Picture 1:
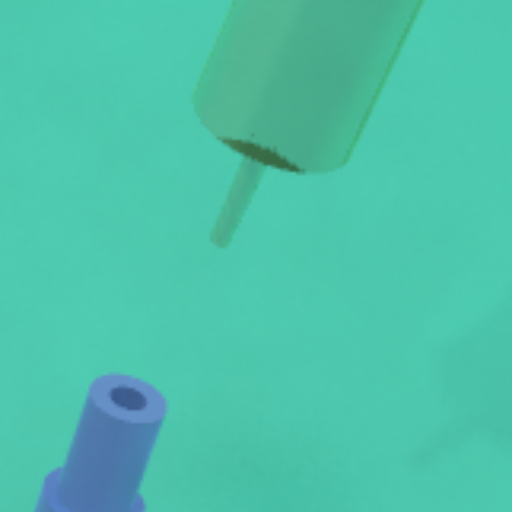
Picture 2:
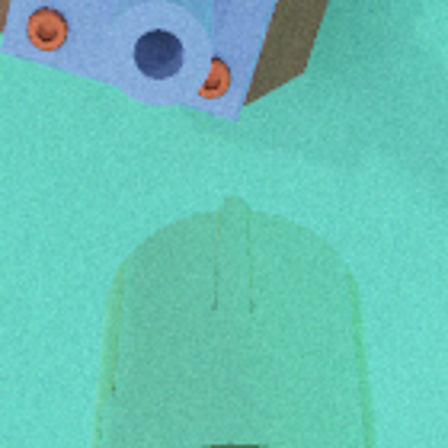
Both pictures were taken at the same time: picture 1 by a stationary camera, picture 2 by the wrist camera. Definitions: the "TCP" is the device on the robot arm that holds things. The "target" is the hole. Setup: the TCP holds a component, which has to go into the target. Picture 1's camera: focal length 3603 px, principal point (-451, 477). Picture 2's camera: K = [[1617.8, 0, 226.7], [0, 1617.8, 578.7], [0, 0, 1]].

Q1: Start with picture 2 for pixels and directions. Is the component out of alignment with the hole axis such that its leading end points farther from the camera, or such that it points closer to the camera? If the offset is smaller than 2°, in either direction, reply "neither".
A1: Closer

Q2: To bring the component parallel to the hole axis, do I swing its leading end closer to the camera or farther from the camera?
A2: Farther

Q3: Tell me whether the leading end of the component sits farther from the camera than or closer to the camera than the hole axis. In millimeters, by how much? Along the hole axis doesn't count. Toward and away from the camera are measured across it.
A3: Farther, 6 mm

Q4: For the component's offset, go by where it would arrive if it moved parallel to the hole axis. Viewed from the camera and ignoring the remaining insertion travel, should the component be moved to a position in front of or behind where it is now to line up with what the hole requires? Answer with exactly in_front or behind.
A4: in_front

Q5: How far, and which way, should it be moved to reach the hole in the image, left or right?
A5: 8 mm left

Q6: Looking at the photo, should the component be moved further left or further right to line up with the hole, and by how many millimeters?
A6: Further left, 8 mm
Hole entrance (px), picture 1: (128, 398)
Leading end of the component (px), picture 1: (218, 241)
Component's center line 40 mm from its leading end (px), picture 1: (324, 7)
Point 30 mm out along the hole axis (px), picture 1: (186, 229)
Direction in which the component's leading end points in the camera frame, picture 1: [-0.25, 0.75, 0.61]
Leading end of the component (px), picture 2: (233, 208)
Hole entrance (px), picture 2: (158, 54)
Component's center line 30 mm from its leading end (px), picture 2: (234, 385)
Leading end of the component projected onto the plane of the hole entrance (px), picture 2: (232, 112)
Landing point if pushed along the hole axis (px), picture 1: (171, 376)
